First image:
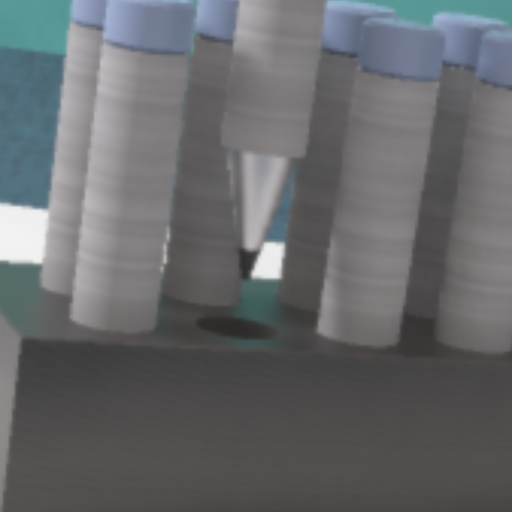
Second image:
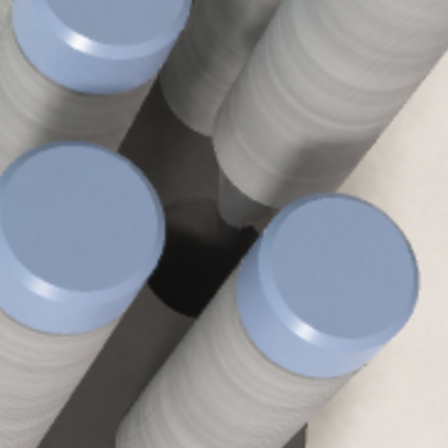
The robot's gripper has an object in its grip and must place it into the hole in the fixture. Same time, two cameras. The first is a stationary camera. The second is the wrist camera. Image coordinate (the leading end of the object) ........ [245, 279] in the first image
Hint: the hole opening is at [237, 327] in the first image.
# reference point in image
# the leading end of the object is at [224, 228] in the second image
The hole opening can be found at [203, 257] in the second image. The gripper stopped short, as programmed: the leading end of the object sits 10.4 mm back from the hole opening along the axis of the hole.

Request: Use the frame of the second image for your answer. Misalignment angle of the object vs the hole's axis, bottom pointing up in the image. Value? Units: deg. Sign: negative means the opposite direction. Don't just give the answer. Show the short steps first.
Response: Bottom at [224, 228]
50 mm back along its center line: [342, 55]
If it were straight, that would be at [345, 55]
The difference has a component of 0.2 px down in the image
At about 8.15 px/mm, that's 0.2 / 8.15 = 0.0 mm
Its top leans asin(0.0 / 50) = 0° that way
Answer: 0
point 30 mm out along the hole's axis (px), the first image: [257, 184]
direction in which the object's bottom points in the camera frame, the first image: [-0.14, 0.95, 0.27]
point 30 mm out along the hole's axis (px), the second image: [266, 168]
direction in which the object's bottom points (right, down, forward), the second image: [-0.37, 0.39, 0.84]
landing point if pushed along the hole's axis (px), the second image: [203, 257]
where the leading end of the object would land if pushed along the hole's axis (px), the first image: [238, 328]
